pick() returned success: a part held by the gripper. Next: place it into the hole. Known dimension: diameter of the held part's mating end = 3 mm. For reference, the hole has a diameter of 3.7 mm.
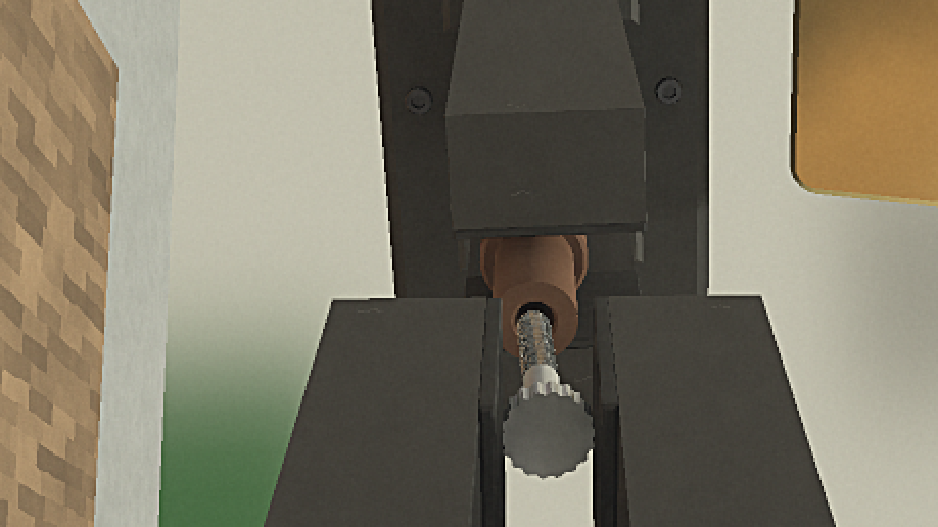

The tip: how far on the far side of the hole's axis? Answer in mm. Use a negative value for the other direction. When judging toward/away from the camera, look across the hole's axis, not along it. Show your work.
Tip at (533, 325), hole at (534, 321)
Gap along the axis ≈ 8.7 mm
Pushed straight in, it lands at (532, 287)
Its miss has a component of 34.4 px towards the camera
Scale that way ≈ 9.77 px/mm
Offset = 34.4 / 9.77 = 3.5 mm
Answer: -3.5
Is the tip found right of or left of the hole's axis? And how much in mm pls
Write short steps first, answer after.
Tip at (533, 325), hole at (534, 321)
Gap along the axis ≈ 8.7 mm
Pushed straight in, it lands at (532, 287)
Its miss has a component of 1.5 px left
Scale that way ≈ 10.67 px/mm
Offset = 1.5 / 10.67 = 0.1 mm
Answer: 0.1 mm left
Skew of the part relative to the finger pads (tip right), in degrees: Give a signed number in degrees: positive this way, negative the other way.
-3
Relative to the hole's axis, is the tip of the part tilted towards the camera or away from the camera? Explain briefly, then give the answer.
Tip at (533, 325)
20 mm back along its center line: (546, 424)
If it were straight, that would be at (534, 434)
The difference has a component of 9.5 px towards the camera
At about 11.62 px/mm, that's 9.5 / 11.62 = 0.8 mm
Its back end leans asin(0.8 / 20) = 2° that way, so its tip points away from the camera
Answer: Away
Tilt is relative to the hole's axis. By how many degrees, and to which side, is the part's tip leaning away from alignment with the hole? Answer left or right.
3 degrees, left
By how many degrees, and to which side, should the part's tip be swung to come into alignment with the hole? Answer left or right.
3 degrees, right
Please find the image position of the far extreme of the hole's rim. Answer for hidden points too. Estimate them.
(534, 339)
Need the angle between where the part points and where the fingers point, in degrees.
4
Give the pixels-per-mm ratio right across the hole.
10.6
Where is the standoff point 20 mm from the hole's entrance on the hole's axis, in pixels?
(536, 421)
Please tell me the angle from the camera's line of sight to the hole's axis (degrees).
24
